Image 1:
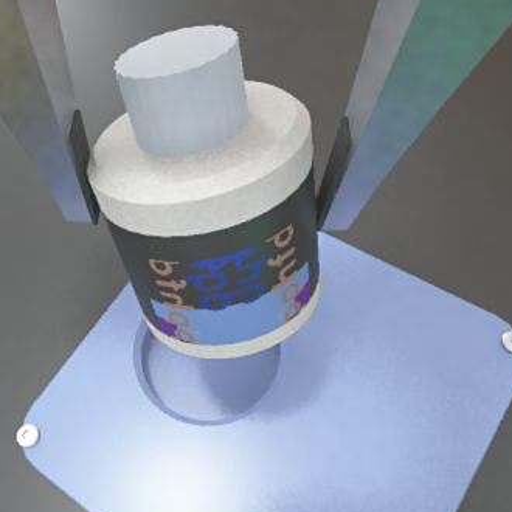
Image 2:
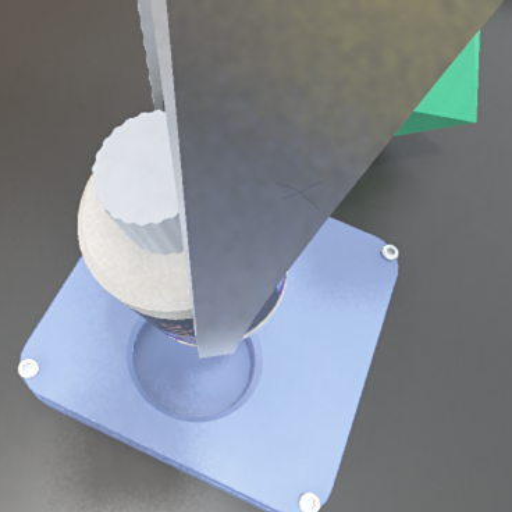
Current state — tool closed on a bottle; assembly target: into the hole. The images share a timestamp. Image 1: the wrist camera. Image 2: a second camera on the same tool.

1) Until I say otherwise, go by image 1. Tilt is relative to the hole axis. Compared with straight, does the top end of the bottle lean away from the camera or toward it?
away

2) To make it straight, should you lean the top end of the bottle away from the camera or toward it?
toward
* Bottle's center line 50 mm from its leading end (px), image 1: (176, 57)
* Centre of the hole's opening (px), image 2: (195, 353)

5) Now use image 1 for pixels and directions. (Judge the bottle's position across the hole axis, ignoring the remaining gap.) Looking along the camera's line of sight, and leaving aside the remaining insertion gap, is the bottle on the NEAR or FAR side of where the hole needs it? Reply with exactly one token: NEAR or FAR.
NEAR
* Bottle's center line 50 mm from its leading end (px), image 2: (152, 169)

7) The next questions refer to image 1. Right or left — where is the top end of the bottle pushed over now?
It is pushed over to the left.
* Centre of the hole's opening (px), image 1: (208, 348)
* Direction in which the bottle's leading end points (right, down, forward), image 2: [0.26, 0.20, 0.95]
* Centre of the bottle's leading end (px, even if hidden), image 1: (230, 296)
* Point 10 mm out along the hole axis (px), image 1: (205, 335)
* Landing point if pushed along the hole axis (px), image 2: (194, 329)
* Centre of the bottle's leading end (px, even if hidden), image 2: (211, 276)
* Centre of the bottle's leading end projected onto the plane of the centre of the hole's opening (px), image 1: (238, 351)
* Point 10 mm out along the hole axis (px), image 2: (199, 342)

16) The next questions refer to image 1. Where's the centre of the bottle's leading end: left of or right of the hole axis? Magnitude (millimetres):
Right, 7.9 mm

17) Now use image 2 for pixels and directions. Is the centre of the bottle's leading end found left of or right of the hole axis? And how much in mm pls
Left, 2.9 mm

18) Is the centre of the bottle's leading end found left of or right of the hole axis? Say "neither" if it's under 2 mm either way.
Left
